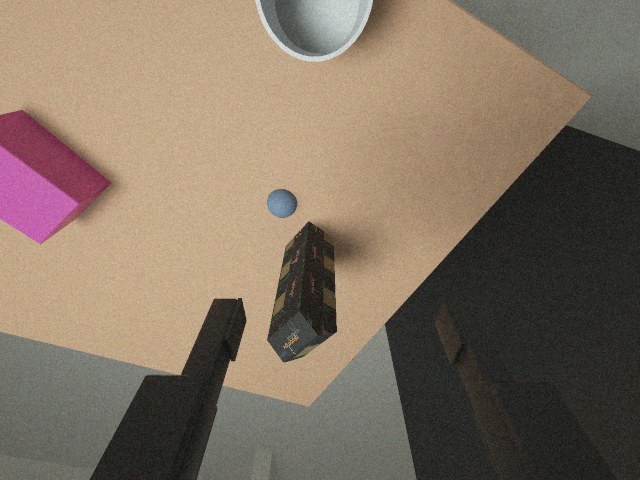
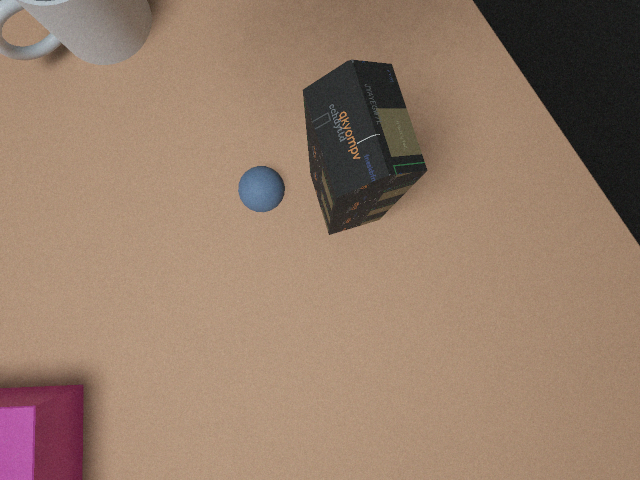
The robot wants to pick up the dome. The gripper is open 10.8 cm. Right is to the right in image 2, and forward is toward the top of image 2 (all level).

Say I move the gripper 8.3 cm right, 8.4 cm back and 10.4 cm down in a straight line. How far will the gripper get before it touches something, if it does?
All the way
